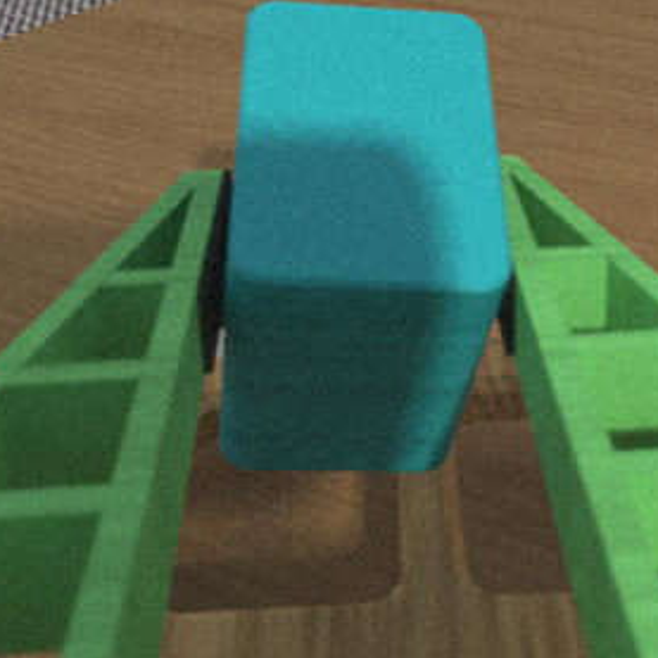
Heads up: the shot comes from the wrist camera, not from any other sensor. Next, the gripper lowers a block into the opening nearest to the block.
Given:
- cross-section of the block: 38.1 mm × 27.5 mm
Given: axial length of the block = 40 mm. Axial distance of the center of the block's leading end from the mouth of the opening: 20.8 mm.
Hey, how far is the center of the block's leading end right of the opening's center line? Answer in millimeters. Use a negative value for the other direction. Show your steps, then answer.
Leading end at (335, 329), opening at (285, 482)
Gap along the axis ≈ 20.8 mm
Pushed straight in, it lands at (345, 466)
Its miss has a component of 60.5 px right
Scale that way ≈ 7.6 px/mm
Offset = 60.5 / 7.6 = 8.0 mm
Final answer: 8.0
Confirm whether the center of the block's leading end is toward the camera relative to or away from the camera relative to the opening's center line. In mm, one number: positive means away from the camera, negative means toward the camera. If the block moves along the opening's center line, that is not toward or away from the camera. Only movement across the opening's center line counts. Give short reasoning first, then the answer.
Leading end at (335, 329), opening at (285, 482)
Gap along the axis ≈ 20.8 mm
Pushed straight in, it lands at (345, 466)
Its miss has a component of 9.3 px away from the camera
Scale that way ≈ 4.86 px/mm
Offset = 9.3 / 4.86 = 1.9 mm
Final answer: 1.9
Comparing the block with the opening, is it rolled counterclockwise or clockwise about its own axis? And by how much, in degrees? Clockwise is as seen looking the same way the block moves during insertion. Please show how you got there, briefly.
Across its leading end, its midline runs from (231, 326) to (437, 333)
Matched to the opening, that would run from (232, 322) to (437, 336)
So it's rolled about 2° counterclockwise
Final answer: 2 deg counterclockwise
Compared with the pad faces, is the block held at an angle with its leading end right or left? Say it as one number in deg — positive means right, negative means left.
-7
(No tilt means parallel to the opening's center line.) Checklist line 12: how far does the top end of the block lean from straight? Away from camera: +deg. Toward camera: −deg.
-28°
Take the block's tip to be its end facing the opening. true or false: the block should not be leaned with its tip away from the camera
true
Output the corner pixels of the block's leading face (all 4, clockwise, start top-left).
(240, 207), (430, 216), (446, 471), (221, 466)
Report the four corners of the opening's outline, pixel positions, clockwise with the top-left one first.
(194, 398), (395, 387), (401, 589), (144, 603)
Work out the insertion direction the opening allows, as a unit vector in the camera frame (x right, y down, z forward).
[0.04, 0.95, 0.30]
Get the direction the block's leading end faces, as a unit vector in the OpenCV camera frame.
[-0.14, 0.70, 0.70]
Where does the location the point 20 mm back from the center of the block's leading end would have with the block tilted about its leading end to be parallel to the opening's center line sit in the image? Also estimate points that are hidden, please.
(326, 187)
